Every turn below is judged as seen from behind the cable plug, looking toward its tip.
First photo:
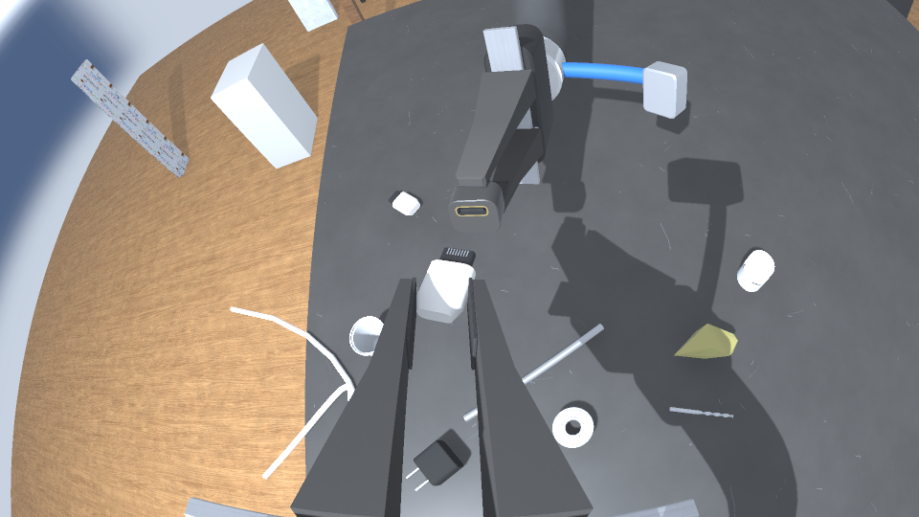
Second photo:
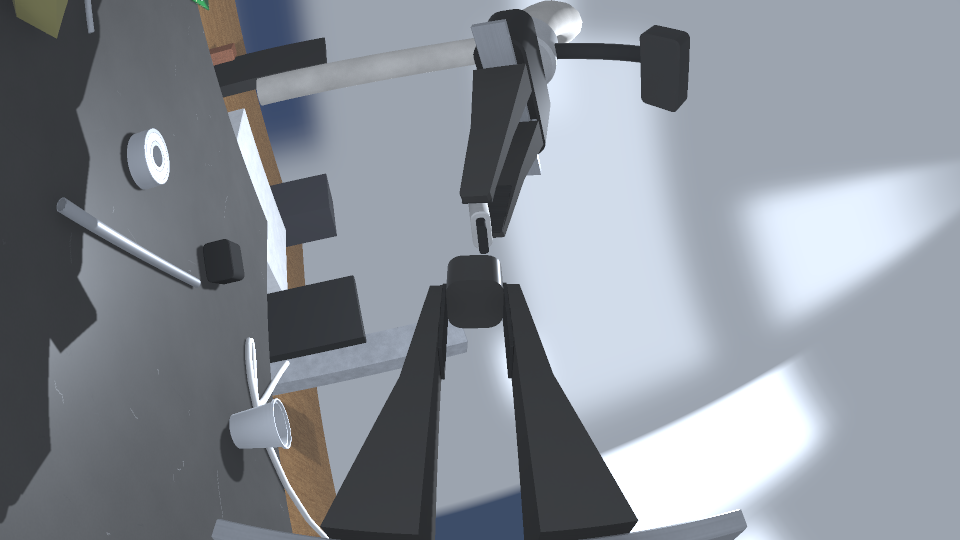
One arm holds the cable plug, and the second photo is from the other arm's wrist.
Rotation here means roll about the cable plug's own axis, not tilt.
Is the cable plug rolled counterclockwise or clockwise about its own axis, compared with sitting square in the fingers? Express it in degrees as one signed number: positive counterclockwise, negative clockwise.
+11

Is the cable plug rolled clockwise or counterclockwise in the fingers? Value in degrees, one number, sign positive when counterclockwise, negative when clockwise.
+11
